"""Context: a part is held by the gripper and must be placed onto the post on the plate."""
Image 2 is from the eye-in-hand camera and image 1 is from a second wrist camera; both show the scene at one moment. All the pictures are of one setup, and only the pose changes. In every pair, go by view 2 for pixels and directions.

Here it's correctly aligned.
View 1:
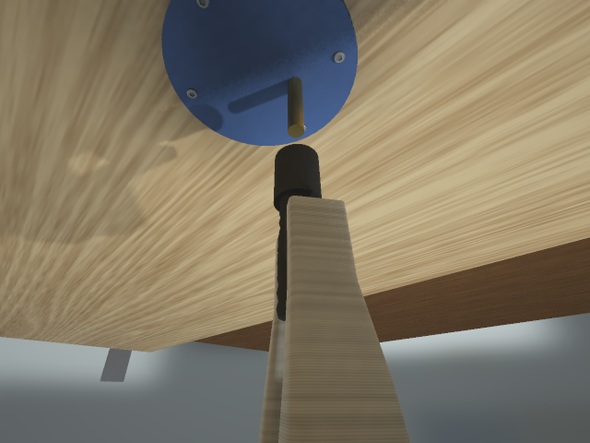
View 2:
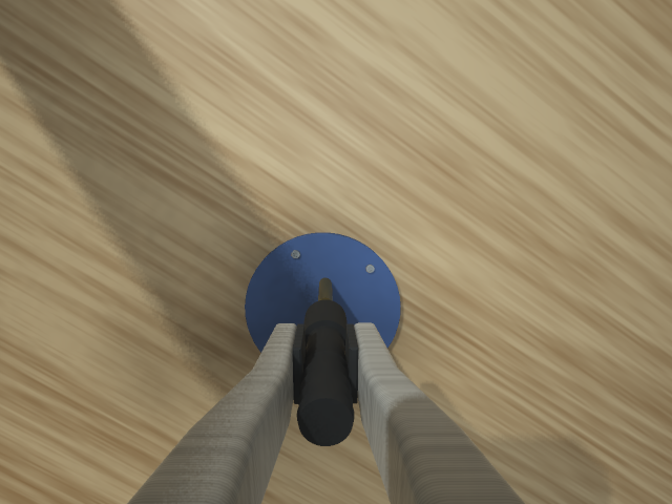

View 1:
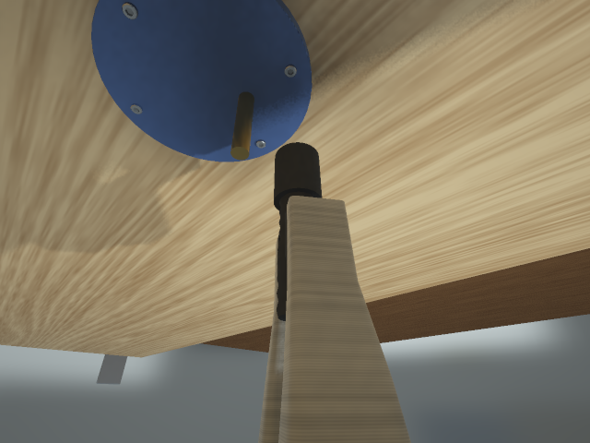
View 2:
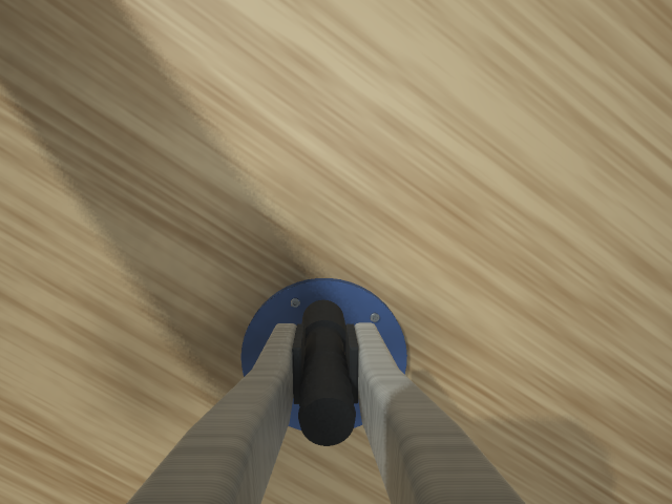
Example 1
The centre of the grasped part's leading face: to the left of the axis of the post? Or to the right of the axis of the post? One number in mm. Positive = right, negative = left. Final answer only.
-2

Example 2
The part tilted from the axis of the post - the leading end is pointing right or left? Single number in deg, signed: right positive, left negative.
-1

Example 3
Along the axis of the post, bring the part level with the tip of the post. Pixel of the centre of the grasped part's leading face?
[323, 319]

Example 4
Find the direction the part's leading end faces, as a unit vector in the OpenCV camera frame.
[-0.03, -0.19, 0.98]
